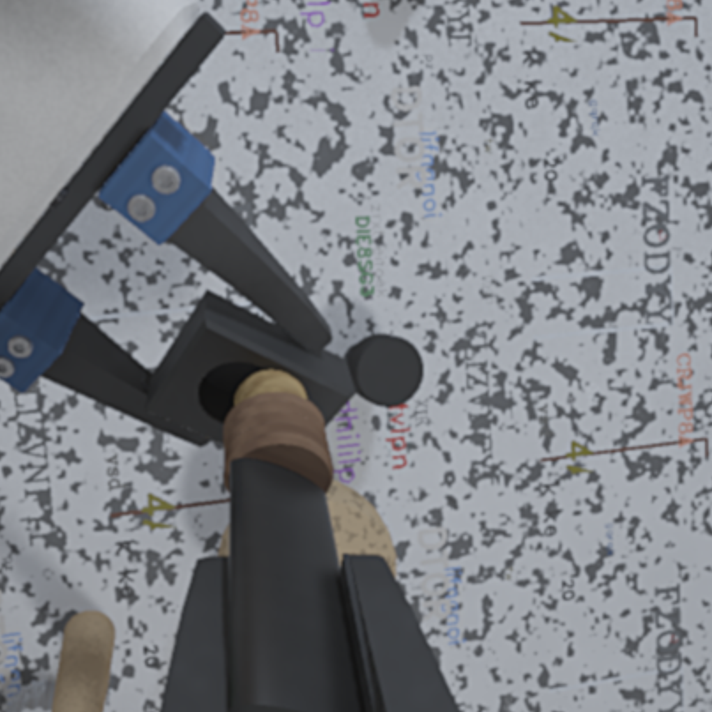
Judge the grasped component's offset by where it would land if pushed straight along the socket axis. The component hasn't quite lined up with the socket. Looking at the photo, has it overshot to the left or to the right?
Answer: It has overshot to the right.
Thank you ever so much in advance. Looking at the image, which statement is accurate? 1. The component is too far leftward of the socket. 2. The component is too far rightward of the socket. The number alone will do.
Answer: 2
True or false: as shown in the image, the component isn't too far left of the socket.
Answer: True
